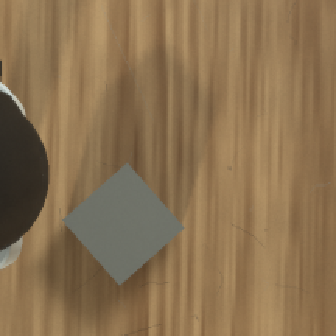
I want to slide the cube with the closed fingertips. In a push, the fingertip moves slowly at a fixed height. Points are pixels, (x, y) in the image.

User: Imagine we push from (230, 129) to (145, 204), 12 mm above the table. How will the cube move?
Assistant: It slides along with almost no turn.
